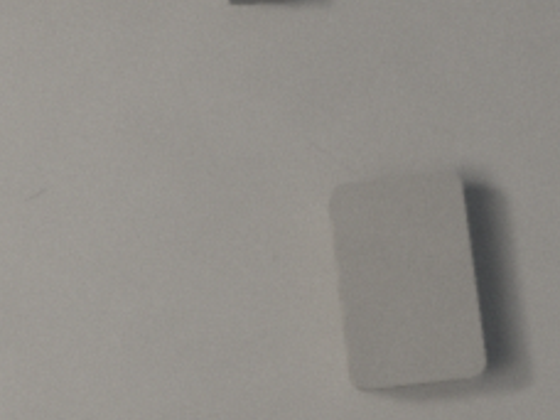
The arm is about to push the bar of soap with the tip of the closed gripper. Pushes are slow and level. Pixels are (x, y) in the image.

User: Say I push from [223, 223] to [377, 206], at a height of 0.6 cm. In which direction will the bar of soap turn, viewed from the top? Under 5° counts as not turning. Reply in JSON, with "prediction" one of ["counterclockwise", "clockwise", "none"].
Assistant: {"prediction": "clockwise"}
